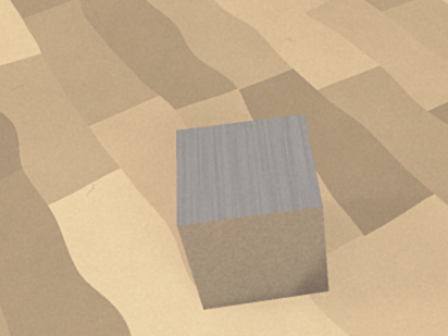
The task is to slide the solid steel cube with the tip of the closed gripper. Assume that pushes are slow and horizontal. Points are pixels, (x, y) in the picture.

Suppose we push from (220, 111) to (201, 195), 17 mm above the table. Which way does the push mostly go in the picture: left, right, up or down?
down

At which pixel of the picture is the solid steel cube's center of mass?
(254, 212)

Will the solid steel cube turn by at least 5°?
Yes
